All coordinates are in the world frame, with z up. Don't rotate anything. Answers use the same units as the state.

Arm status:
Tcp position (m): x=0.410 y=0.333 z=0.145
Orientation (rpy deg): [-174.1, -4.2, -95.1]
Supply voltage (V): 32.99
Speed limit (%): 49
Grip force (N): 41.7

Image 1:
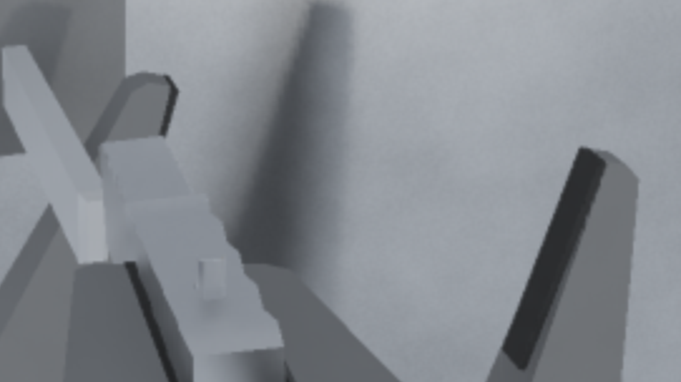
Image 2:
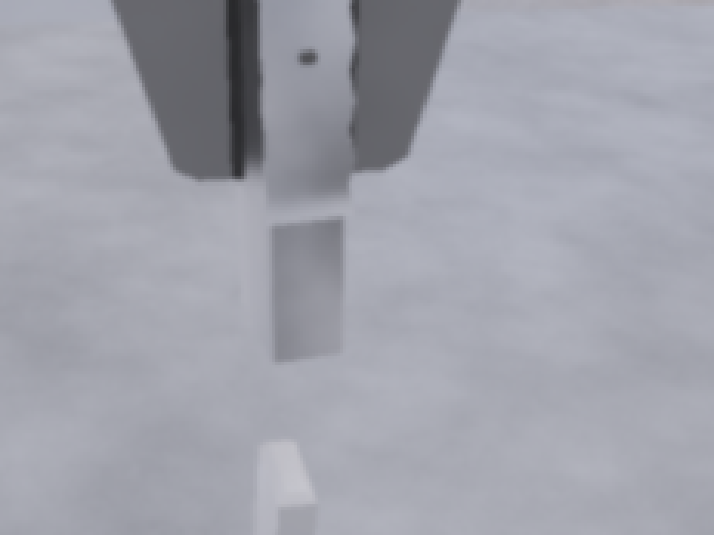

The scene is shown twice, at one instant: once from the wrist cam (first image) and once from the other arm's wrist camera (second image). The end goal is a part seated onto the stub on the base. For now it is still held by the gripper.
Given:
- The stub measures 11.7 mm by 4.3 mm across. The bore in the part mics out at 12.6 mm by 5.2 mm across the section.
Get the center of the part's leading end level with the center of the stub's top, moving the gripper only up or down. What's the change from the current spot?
x=0.000 y=0.000 z=-0.011
